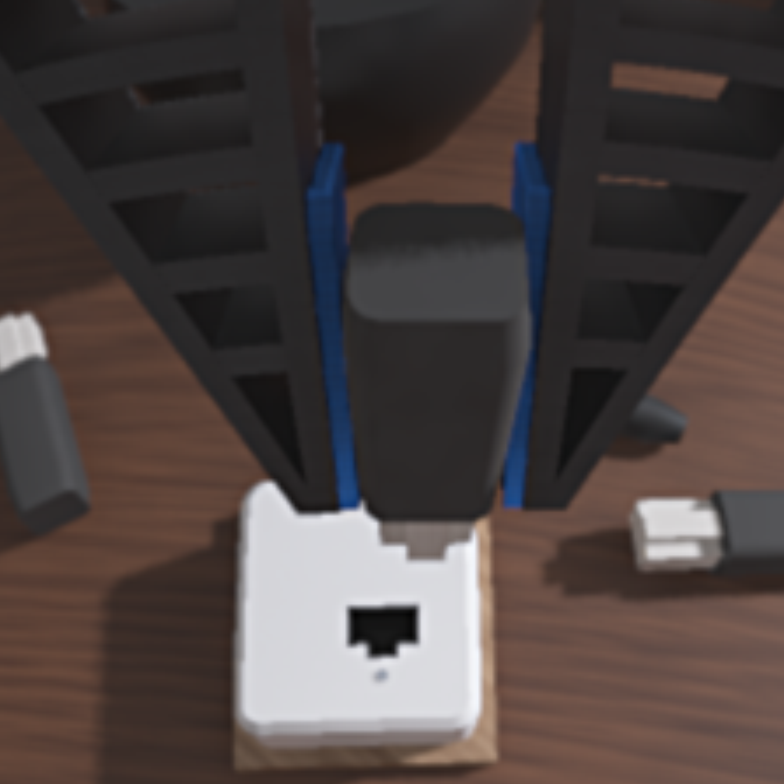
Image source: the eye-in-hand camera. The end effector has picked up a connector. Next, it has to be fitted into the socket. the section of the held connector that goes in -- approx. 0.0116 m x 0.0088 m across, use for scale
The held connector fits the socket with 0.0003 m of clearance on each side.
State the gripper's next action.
Move the connector 7.5 mm left and 2.6 mm toward the camera. Then slide it straight in.

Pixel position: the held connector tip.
(425, 522)

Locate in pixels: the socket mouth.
(382, 625)

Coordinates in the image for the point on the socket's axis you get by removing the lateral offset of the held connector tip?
(367, 547)

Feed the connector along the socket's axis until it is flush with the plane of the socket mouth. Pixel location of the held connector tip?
(426, 605)

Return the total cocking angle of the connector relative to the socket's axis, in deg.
1
